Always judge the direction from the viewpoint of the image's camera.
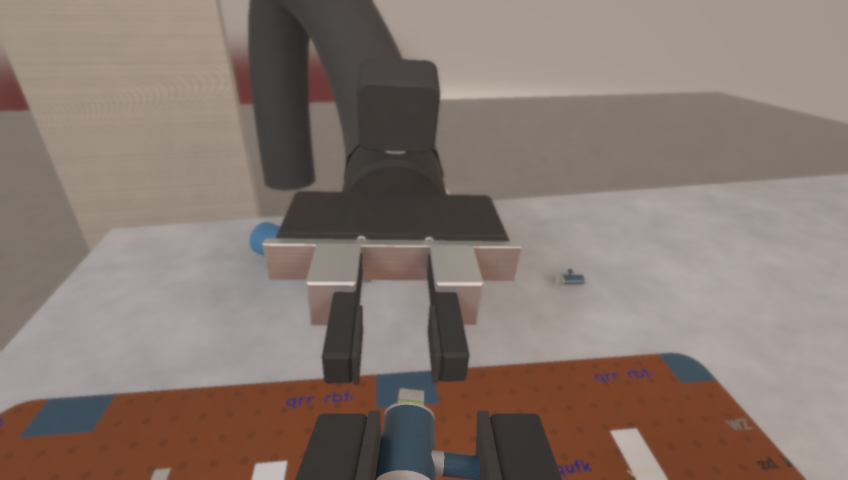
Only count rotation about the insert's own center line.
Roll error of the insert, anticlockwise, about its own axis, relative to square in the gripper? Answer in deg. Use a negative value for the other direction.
-7.4
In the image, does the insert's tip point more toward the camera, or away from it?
away
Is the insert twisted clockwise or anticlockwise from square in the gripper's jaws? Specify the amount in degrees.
clockwise, 7.4 degrees
